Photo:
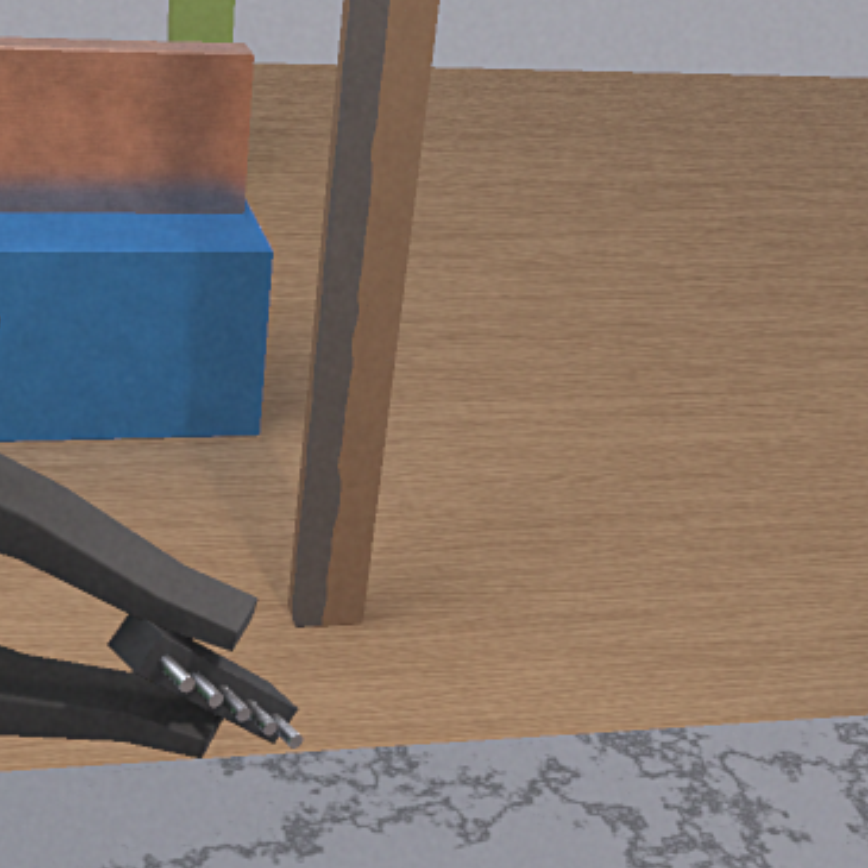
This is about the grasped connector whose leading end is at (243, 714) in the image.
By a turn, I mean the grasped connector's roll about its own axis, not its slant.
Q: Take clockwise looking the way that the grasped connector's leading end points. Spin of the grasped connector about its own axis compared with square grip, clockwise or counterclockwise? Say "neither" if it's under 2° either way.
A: counterclockwise
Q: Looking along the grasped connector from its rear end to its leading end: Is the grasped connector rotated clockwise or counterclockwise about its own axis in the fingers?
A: counterclockwise
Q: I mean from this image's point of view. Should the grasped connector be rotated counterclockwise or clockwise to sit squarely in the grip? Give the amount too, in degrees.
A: 24° counterclockwise
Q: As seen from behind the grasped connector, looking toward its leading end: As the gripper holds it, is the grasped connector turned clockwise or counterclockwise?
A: counterclockwise
